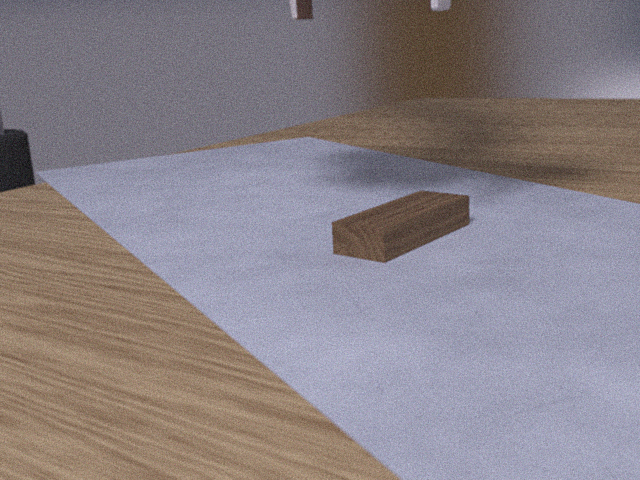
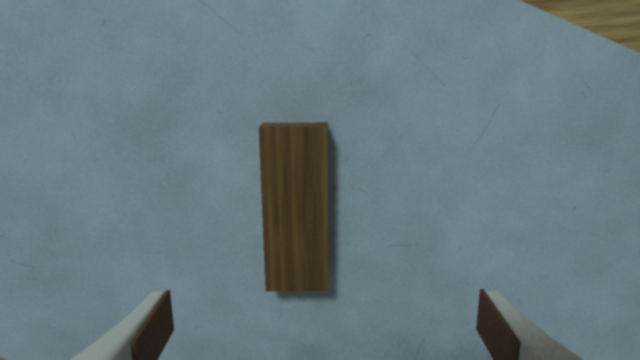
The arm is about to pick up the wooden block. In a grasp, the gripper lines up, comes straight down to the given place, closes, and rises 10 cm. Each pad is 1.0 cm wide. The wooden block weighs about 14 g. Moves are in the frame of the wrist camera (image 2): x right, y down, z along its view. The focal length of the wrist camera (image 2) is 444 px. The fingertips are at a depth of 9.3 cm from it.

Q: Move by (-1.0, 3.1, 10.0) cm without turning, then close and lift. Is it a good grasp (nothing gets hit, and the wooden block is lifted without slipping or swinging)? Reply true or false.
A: false
